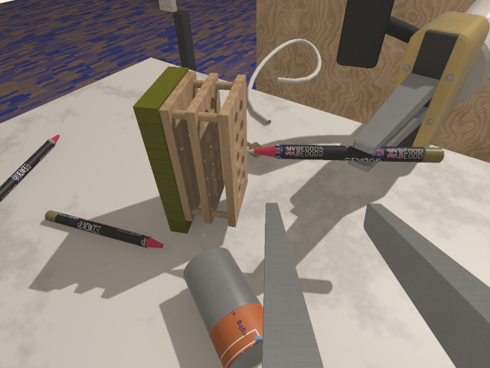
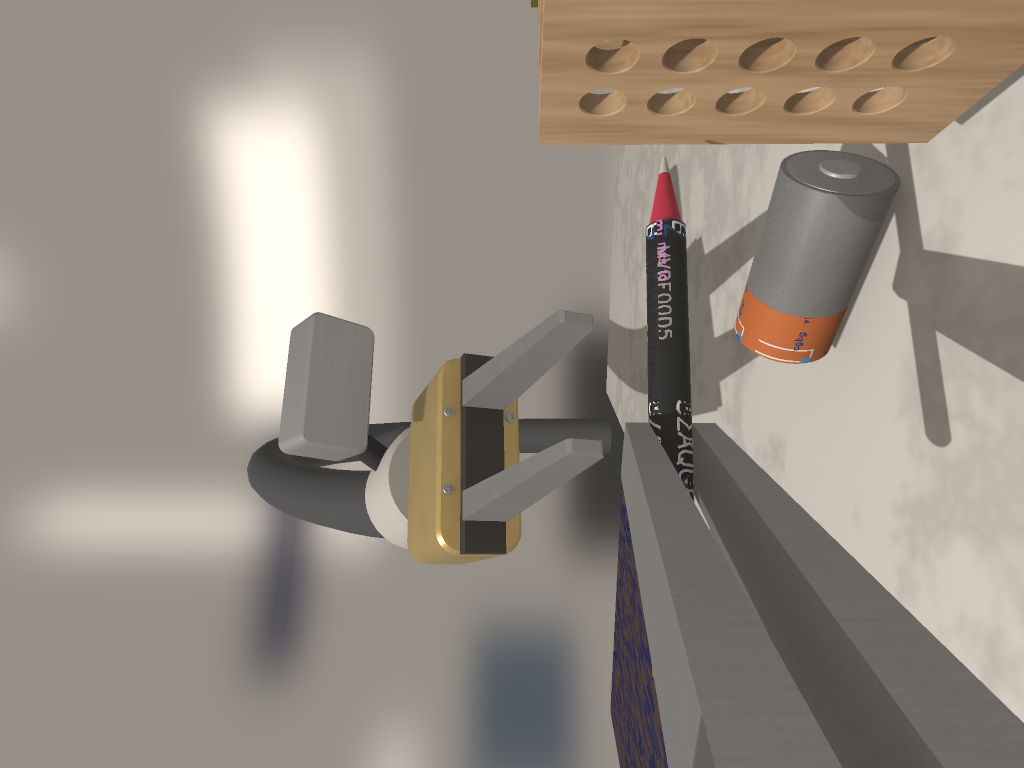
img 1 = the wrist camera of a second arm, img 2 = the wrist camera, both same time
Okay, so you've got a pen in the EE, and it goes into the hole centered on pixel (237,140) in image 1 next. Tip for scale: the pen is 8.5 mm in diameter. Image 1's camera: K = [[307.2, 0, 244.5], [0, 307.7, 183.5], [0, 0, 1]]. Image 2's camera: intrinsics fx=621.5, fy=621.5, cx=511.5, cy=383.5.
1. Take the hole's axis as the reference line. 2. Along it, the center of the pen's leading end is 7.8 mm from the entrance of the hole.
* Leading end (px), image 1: [246, 150]
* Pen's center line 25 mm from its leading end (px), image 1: [289, 151]
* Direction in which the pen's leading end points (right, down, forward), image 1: [-0.99, -0.03, 0.11]
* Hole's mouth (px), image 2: [671, 102]
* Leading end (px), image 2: [664, 158]
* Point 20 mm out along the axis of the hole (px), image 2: [674, 191]
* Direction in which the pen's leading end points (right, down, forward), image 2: [0.04, -0.97, 0.23]
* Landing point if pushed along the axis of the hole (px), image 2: [663, 125]
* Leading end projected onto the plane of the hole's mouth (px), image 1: [234, 149]

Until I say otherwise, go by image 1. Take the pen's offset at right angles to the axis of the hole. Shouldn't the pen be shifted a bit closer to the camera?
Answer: No

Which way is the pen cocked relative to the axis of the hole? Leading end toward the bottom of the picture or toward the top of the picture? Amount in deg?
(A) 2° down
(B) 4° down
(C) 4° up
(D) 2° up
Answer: B

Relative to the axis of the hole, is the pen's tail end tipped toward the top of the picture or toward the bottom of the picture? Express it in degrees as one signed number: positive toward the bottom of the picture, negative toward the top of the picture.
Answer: -4

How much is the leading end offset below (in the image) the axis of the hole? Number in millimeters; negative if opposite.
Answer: 5

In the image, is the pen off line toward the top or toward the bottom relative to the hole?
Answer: Toward the bottom

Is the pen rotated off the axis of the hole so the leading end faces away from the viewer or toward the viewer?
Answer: Toward

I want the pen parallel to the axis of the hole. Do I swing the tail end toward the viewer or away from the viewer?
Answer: Toward

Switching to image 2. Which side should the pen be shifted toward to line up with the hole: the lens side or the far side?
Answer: the lens side
